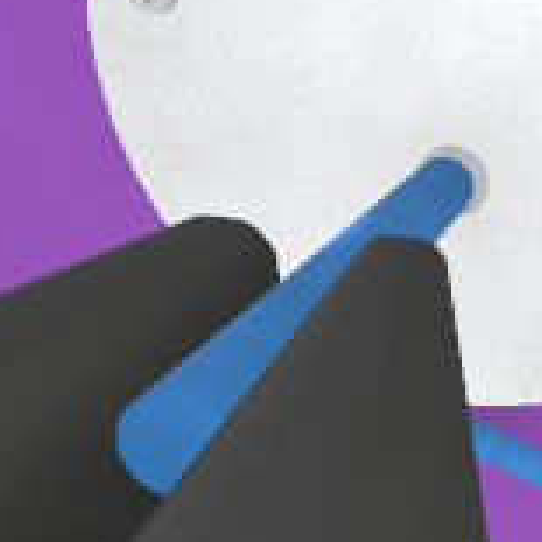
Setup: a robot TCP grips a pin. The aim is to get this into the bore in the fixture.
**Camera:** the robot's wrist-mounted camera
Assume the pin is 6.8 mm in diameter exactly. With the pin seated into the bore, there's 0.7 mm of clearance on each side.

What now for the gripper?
It's lined up and straight, so guide it straight in.
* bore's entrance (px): (452, 182)
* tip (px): (445, 185)
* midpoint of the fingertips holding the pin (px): (326, 320)
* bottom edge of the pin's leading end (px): (448, 213)
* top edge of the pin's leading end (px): (442, 156)
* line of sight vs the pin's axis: 18 degrees
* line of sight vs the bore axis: 18 degrees
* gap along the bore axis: 3.8 mm
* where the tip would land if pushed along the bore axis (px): (452, 178)
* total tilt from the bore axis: 0 degrees
